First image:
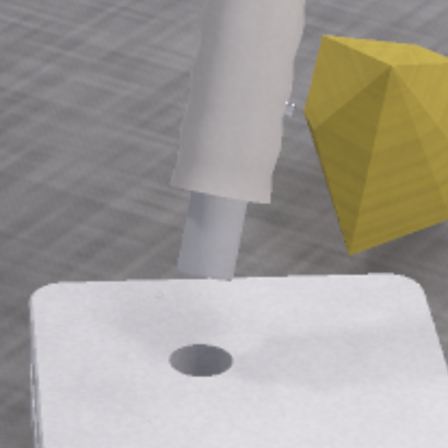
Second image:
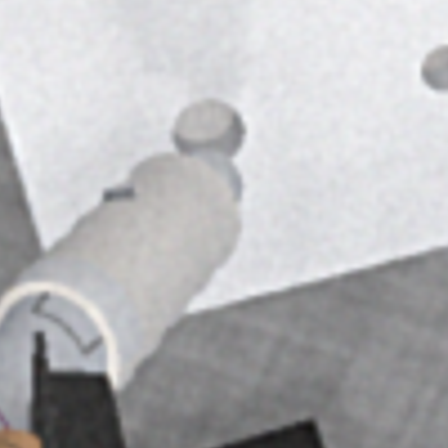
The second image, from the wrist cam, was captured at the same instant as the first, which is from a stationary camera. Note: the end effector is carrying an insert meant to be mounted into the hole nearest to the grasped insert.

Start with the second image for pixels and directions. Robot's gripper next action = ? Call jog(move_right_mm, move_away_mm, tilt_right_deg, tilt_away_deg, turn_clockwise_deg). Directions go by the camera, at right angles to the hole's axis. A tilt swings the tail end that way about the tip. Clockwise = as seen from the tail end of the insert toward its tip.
jog(1.3, 0.4, 23, 14, 0)
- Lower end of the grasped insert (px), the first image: [204, 275]
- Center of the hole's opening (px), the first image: [201, 360]
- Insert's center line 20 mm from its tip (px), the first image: [234, 114]
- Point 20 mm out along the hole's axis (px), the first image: [204, 217]
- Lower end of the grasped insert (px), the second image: [211, 180]
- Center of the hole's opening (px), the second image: [208, 132]
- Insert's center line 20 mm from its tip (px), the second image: [144, 252]
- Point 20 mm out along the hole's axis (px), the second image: [238, 221]
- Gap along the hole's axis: 11 mm
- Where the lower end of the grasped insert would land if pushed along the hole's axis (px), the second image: [196, 133]
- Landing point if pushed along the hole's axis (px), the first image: [202, 354]

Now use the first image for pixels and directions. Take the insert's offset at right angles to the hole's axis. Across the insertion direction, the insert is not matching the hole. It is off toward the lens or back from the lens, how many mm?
Back from the lens, 1 mm.

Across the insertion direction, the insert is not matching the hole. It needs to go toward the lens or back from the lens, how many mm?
Toward the lens, 1 mm.
